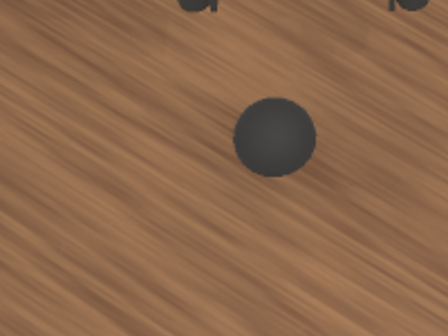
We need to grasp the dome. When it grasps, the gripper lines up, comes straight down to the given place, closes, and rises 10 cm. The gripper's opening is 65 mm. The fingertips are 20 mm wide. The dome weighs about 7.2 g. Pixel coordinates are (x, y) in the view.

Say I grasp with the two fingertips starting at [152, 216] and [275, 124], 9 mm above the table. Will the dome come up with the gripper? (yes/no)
no
